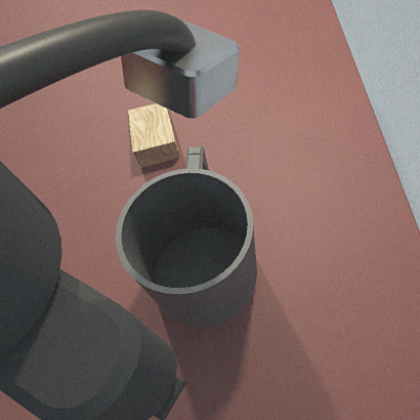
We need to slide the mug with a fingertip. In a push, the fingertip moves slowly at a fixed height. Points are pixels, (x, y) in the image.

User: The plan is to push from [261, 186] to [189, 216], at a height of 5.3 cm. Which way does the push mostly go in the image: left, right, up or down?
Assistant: left

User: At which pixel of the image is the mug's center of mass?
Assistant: [198, 248]

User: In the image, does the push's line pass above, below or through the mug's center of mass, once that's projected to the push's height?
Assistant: Above it

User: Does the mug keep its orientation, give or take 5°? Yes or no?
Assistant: No
